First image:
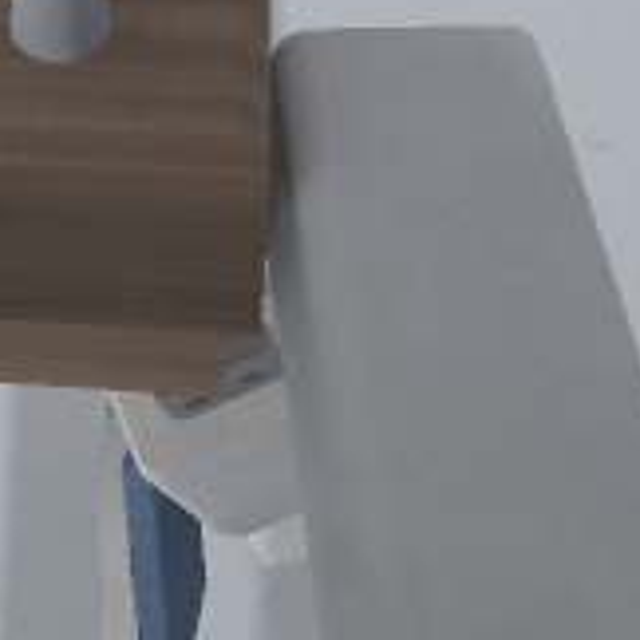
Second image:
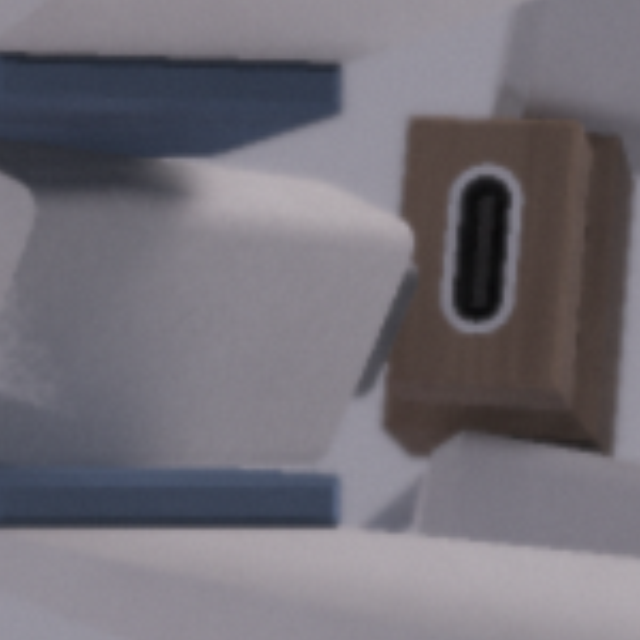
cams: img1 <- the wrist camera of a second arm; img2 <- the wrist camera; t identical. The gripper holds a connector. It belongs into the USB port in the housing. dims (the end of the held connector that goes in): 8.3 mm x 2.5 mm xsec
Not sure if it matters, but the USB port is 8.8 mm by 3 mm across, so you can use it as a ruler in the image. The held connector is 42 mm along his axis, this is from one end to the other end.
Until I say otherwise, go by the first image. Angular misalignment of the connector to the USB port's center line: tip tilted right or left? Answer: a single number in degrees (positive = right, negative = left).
-10
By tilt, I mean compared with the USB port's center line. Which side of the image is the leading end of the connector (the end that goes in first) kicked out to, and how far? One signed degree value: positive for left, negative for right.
10°
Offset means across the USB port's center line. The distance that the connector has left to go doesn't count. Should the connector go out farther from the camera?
No
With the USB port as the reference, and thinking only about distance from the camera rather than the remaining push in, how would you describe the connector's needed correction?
Closer to the camera
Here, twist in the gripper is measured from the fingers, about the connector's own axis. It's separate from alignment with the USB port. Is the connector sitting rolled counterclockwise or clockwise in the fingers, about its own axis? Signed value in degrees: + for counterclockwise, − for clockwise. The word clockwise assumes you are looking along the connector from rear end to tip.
-25
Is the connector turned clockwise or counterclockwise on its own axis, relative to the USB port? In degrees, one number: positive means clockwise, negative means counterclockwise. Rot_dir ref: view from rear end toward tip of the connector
23
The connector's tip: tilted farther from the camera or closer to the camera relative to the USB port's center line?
closer
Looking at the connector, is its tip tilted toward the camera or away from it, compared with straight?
toward
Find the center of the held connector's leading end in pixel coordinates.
(206, 359)
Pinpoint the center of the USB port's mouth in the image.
(76, 302)
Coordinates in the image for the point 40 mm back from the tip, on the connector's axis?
(289, 460)
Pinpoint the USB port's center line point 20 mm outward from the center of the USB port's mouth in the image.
(86, 477)
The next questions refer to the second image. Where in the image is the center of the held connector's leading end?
(379, 327)
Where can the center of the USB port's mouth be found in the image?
(481, 249)
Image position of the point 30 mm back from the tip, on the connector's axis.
(78, 309)
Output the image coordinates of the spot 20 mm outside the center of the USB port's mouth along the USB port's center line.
(436, 169)
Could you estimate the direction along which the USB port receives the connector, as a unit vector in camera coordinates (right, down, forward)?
[0.24, 0.15, 0.96]
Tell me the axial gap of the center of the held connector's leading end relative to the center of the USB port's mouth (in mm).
11.7 mm
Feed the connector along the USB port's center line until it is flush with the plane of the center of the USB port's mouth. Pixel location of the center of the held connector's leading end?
(409, 364)
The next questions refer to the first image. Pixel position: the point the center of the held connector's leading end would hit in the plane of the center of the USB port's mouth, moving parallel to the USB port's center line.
(210, 250)
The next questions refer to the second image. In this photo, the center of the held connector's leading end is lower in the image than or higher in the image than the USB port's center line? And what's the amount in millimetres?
lower, 6.6 mm
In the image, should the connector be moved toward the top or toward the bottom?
Top
